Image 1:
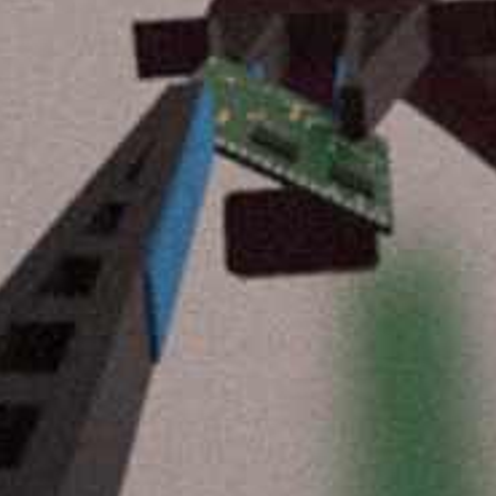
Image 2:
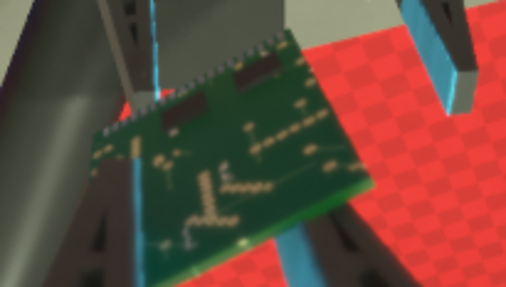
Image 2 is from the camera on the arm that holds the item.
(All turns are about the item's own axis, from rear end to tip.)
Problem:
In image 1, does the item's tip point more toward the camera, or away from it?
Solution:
toward
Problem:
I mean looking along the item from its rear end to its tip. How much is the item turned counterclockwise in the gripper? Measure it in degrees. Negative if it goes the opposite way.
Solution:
31
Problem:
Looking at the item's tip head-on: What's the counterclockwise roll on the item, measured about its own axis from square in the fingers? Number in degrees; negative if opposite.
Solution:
-31
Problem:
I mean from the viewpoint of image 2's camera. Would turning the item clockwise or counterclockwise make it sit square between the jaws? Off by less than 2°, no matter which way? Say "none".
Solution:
clockwise
